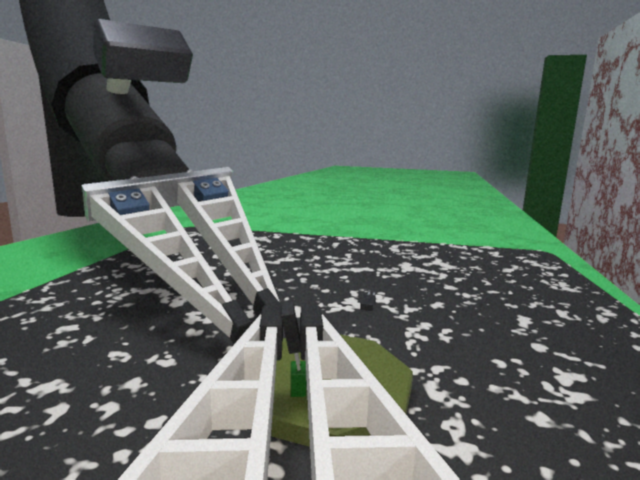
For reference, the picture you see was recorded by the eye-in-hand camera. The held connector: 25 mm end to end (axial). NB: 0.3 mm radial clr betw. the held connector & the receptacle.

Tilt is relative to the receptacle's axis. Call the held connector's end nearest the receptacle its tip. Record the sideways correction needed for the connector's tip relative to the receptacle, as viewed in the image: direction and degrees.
Left, 10°
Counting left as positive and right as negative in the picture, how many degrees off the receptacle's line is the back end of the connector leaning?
10°
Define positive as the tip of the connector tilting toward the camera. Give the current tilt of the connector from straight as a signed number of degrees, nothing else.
-7
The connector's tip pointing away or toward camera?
away
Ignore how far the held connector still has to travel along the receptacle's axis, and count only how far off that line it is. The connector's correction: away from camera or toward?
Away from the camera.
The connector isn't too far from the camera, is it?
No, it isn't.
